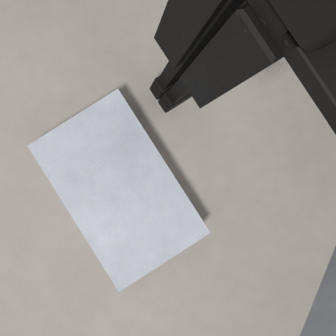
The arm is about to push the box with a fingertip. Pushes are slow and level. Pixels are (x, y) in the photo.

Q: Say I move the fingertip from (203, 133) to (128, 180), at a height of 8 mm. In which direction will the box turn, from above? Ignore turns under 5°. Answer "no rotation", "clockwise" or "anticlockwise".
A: no rotation
